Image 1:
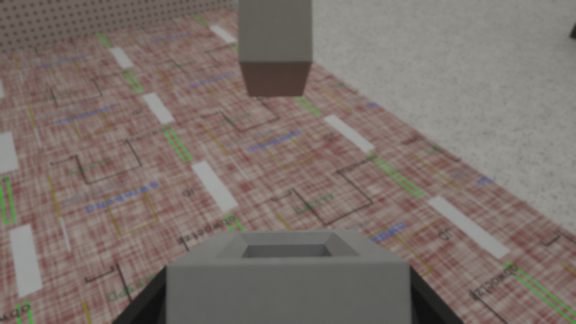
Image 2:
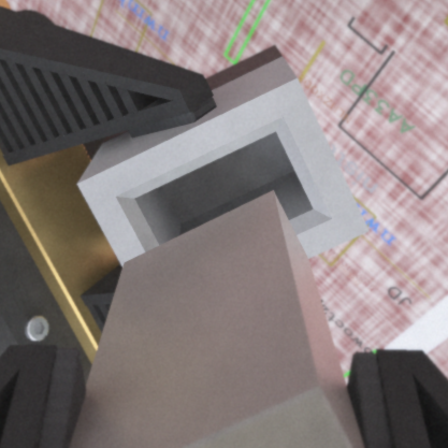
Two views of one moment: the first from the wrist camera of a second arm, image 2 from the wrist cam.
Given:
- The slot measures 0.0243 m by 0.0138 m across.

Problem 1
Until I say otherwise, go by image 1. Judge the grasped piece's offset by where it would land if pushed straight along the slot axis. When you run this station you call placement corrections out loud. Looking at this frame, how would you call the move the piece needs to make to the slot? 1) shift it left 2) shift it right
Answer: 2
